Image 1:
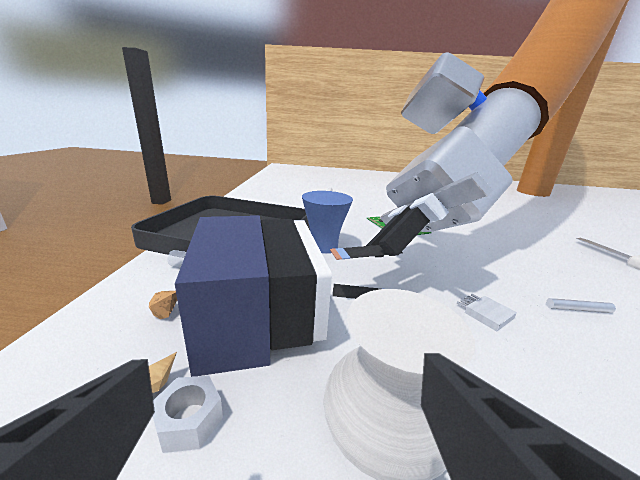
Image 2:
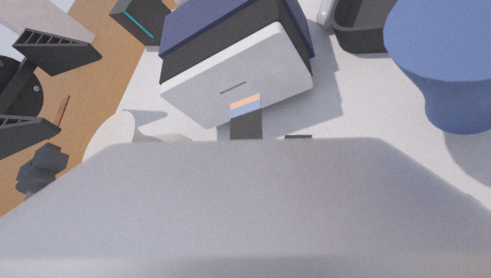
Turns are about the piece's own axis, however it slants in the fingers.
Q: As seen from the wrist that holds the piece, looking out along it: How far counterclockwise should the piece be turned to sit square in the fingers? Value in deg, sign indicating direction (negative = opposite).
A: -27
